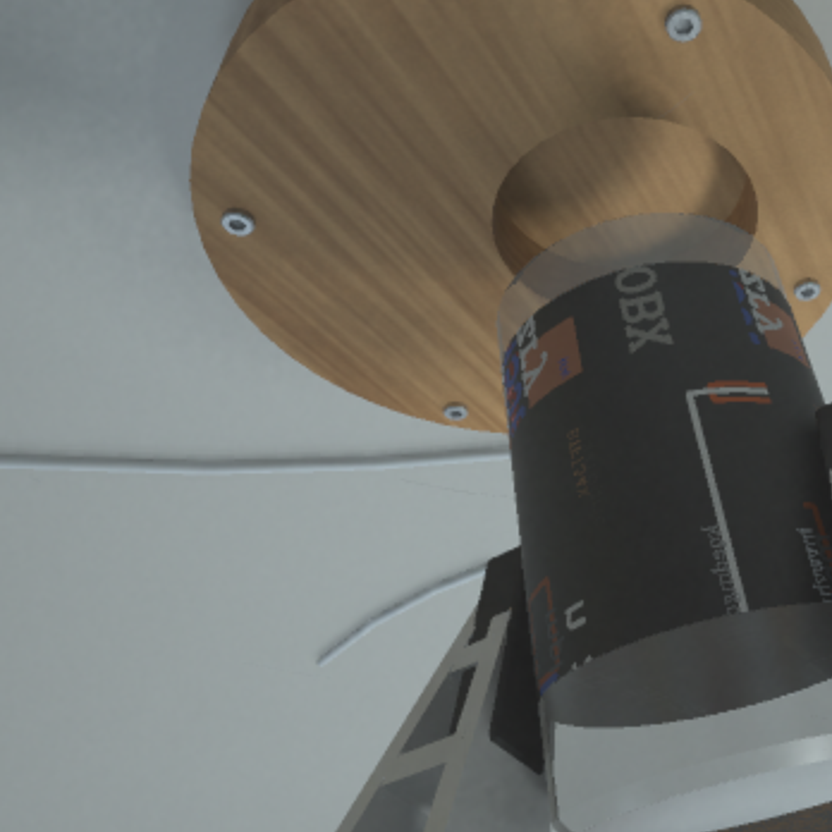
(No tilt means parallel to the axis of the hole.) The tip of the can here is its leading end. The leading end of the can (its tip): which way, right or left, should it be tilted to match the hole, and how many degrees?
Right, 6°

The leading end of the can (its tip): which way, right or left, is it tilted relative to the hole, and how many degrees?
Left, 6°

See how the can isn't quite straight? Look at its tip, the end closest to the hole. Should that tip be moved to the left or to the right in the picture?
Right

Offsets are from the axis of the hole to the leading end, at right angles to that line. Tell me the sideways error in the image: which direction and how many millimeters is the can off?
Right, 1.0 mm

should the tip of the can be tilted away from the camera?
yes

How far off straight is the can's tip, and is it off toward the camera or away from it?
5°, toward the camera

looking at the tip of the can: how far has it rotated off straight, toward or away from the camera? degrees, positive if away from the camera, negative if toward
-5°

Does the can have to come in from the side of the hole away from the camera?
No

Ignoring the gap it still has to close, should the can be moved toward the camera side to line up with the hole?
No
